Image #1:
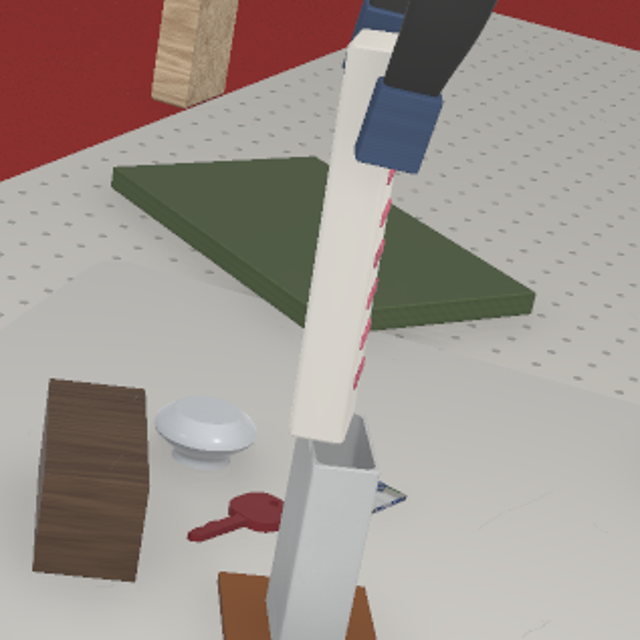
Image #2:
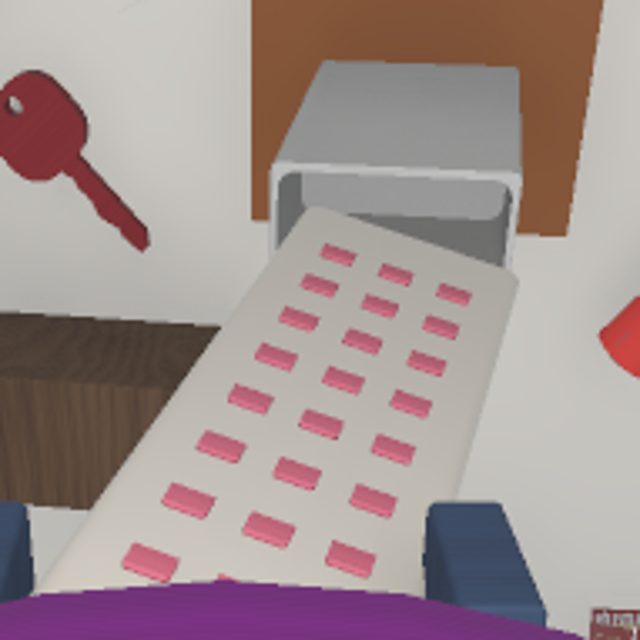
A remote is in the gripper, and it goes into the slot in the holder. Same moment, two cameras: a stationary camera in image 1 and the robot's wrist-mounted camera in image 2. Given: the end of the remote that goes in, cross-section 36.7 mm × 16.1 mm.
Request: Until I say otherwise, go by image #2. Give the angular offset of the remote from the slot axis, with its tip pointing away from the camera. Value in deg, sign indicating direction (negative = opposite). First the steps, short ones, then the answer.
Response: If it were straight, the remote would be seen about 22° from end-on
It's seen about 24° from end-on
Its back end leans 24 - 22 = 2° away from the camera, so its tip points towards the camera
Final answer: -2

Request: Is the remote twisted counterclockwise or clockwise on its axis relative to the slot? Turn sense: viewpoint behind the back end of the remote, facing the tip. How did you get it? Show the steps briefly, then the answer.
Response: Across its tip, its midline runs from (299, 247) to (501, 316)
Matched to the slot, that would run from (296, 271) to (507, 293)
So it's rolled about 13° clockwise
Final answer: clockwise

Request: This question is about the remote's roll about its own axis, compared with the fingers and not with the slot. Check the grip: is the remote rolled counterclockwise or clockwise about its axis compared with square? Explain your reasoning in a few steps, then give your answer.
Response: Across its tip, its midline runs from (299, 247) to (501, 316)
Square in the fingers, that would run from (296, 269) to (507, 294)
So it's rolled about 13° clockwise
Final answer: clockwise

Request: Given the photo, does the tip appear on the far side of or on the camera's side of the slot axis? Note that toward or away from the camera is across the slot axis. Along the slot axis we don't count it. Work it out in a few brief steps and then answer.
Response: Image #2: tip at (399, 281), slot at (390, 228)
Image #1: tip at (321, 422), slot at (340, 438)
Let g be the gap along the axis, d the offset away from image #2's camera, and s the offset to the right in image #2
s ≈ 3.1 mm
In image #2 it looks 7.9 mm out along the axis: 0.34 g + 0.94 d - 0.02 s = 7.9
In image #1 it looks 3.6 mm out along the axis: 0.91 g - 0.03 d - 0.42 s = 3.6
Solving: g = 5.6 mm, d = 6.4 mm
Final answer: far side
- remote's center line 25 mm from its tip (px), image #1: (334, 341)
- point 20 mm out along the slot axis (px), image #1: (352, 377)
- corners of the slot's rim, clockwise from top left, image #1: (305, 408), (361, 414), (376, 470), (317, 464)
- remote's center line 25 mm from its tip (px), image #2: (369, 345)
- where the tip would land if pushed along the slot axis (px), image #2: (402, 269)
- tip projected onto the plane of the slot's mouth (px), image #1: (318, 439)

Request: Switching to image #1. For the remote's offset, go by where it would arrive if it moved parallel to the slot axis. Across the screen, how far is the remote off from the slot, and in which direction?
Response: 6.2 mm to the left

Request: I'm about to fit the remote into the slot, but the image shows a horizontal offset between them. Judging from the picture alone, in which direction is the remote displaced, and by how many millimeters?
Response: Left, 6.2 mm.
